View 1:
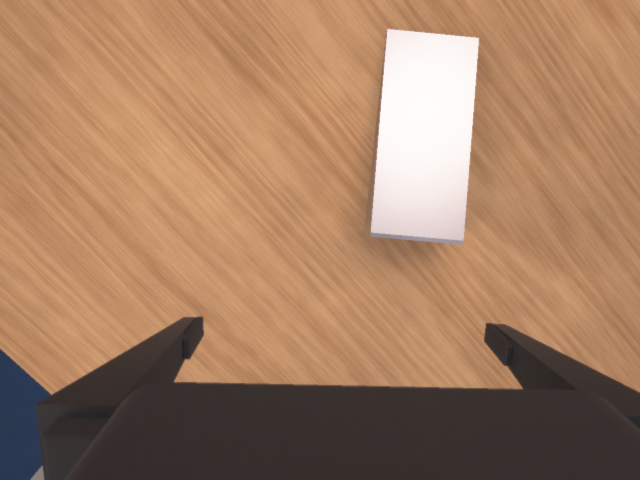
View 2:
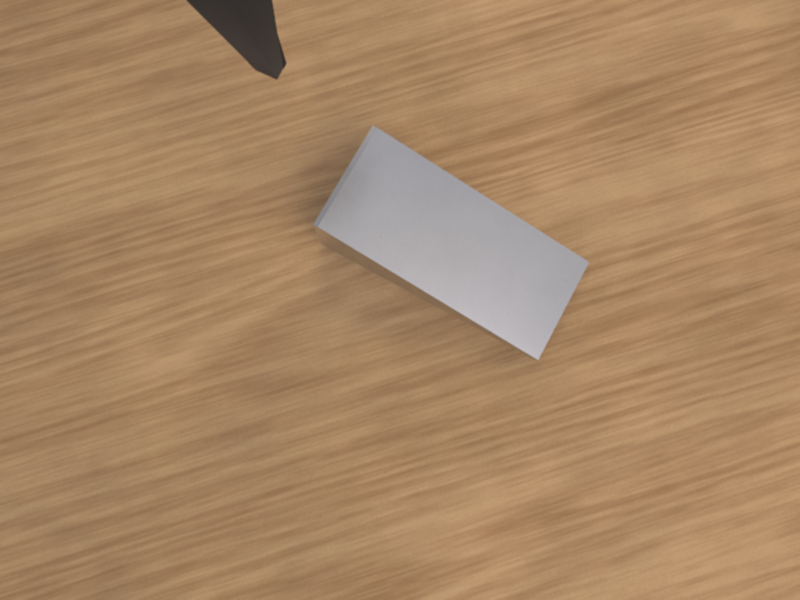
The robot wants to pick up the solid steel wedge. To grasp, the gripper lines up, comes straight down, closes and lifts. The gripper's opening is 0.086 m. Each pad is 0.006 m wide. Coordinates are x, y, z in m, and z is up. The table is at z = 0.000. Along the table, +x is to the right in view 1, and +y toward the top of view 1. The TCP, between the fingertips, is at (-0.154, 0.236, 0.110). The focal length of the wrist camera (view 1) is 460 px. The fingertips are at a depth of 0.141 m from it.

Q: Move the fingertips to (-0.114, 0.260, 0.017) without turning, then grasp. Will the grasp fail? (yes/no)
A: no

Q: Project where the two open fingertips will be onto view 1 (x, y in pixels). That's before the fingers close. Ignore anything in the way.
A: (327, 205) and (501, 210)

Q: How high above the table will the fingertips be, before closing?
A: 0.017 m

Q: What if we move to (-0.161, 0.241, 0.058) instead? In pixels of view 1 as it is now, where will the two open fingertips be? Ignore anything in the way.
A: (217, 266) and (425, 271)

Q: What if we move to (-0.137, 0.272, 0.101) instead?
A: (260, 206) and (538, 214)

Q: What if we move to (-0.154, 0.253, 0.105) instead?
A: (205, 268) and (482, 274)

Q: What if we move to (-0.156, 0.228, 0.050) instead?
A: (234, 288) and (430, 292)
